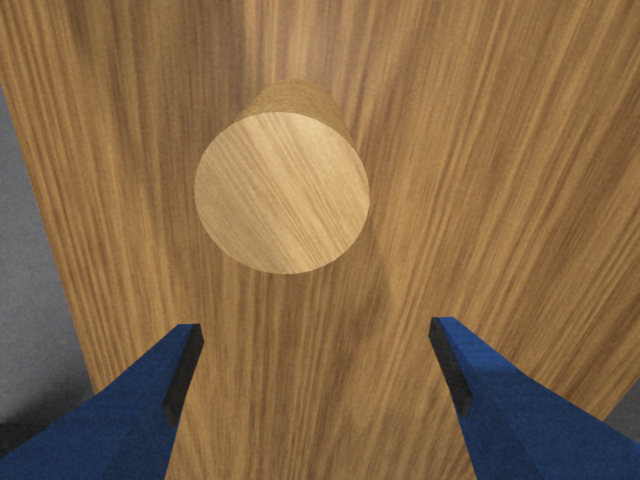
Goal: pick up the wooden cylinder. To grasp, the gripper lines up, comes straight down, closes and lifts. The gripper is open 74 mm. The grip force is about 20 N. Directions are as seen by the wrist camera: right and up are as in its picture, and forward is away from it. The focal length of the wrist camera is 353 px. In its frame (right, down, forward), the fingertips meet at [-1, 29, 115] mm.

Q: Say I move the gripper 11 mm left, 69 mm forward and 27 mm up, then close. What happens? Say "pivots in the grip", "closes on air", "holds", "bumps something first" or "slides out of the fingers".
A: slides out of the fingers

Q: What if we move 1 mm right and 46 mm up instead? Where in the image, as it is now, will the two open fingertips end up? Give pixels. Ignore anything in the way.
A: [205, 190] and [431, 185]

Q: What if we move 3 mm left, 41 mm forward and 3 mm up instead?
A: [227, 302] and [394, 297]

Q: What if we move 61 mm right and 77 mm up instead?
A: [391, 96] and [616, 92]

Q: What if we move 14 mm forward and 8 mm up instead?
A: [215, 301] and [417, 296]
